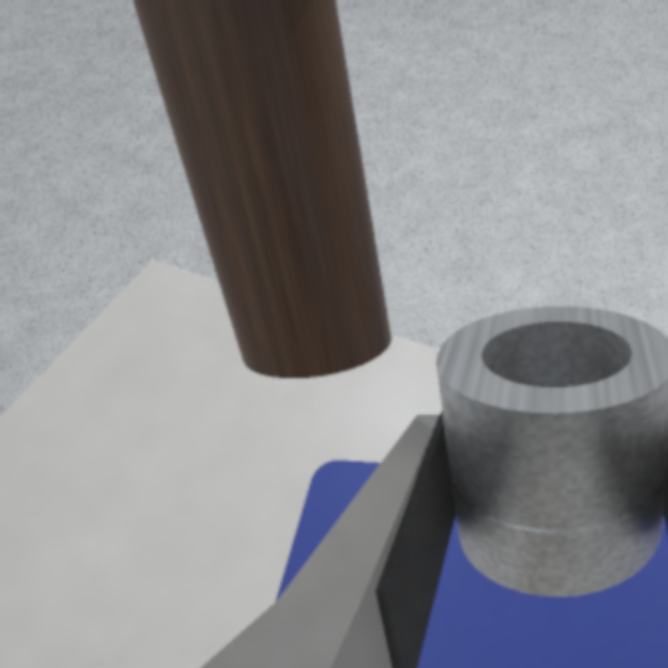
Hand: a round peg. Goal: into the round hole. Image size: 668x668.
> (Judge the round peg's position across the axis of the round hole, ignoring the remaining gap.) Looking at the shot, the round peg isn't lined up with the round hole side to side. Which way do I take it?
Right
